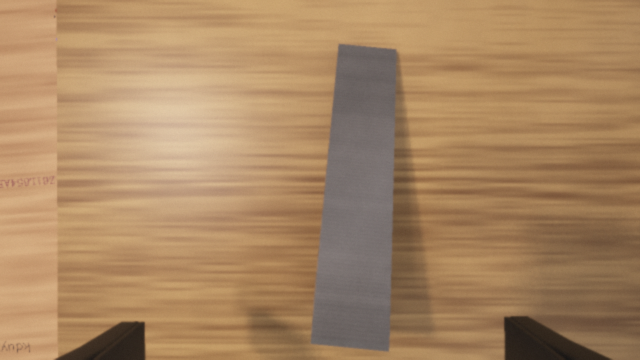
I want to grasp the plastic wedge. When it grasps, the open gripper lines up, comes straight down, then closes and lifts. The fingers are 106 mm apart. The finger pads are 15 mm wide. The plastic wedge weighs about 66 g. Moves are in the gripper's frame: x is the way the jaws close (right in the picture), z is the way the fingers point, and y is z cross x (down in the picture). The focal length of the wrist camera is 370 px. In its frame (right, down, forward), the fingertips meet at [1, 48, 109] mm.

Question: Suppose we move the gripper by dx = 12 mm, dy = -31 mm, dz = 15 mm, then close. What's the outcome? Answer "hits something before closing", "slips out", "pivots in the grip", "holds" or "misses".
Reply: misses

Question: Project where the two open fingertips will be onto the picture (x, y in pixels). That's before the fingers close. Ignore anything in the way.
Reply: [200, 232] and [517, 227]

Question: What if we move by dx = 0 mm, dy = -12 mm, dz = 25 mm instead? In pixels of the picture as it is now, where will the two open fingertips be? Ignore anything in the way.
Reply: [177, 280] and [469, 276]

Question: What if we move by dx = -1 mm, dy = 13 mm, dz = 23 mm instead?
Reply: [173, 351] and [469, 347]

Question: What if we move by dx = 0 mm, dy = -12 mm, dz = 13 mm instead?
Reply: [164, 291] and [483, 287]

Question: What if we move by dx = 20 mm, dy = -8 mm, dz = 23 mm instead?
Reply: [230, 293] and [527, 289]
